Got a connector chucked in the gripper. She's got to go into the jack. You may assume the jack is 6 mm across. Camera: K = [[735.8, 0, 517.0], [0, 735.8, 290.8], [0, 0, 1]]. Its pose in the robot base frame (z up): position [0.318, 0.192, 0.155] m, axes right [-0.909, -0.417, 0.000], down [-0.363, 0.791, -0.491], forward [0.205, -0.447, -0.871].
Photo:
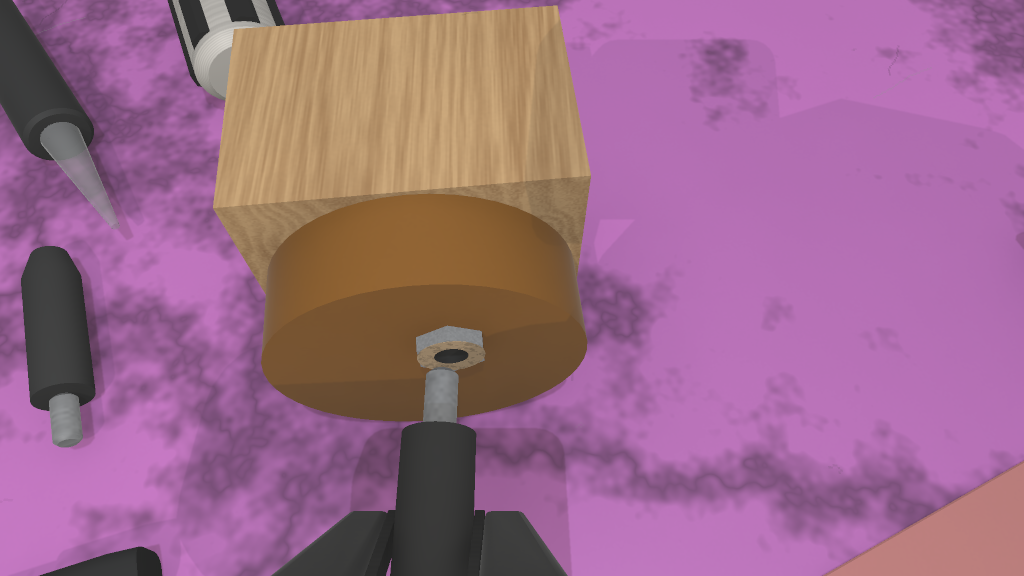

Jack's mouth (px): [451, 356]
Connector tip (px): [442, 371]
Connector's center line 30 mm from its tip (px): [432, 555]
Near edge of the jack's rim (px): [450, 348]
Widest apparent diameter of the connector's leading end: 23 px
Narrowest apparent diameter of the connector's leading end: 9 px
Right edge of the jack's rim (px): [468, 354]
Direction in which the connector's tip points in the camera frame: [0.00, -0.87, 0.49]
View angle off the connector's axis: 67°
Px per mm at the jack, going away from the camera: 2.4
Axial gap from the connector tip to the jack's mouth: 3.0 mm
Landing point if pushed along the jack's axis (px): [441, 355]
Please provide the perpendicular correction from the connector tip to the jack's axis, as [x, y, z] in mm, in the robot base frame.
[-1.4, -0.8, -0.6]
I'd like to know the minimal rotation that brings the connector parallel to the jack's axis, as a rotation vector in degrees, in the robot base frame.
[0, 0, 6]
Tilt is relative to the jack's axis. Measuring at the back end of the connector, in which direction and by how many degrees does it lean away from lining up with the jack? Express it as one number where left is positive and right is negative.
+6°
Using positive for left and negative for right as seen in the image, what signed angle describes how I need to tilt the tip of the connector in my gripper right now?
6°
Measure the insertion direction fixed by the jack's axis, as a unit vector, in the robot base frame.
[0.51, -0.86, 0.00]
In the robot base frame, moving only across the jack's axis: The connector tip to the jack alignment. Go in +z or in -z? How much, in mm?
-z, 0.6 mm
